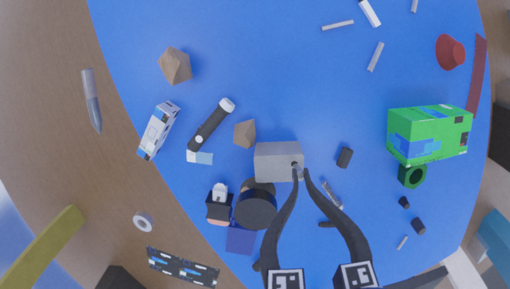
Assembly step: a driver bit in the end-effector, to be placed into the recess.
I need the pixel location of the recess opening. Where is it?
[294, 164]
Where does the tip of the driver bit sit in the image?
[295, 166]
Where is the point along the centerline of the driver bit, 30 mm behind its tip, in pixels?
[299, 173]
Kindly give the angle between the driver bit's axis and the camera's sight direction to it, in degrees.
13°
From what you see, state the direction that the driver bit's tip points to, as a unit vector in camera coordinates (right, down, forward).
[0.09, -0.09, 0.99]
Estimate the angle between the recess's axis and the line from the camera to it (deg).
29°
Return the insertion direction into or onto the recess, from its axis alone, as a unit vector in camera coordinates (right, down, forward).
[0.07, -0.38, 0.92]
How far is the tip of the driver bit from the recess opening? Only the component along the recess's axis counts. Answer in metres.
0.004 m
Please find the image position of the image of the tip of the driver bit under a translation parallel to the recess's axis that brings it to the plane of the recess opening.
[295, 164]
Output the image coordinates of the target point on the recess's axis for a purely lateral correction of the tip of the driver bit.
[294, 165]
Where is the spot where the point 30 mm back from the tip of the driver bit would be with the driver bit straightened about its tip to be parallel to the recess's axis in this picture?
[299, 183]
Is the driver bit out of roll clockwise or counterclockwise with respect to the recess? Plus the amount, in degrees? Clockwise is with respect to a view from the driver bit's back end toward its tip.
Can't tell exactly from this view: somewhere between 22° clockwise and 15° counterclockwise. A closer look or another angle would help.
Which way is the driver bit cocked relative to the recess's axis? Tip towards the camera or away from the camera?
Away
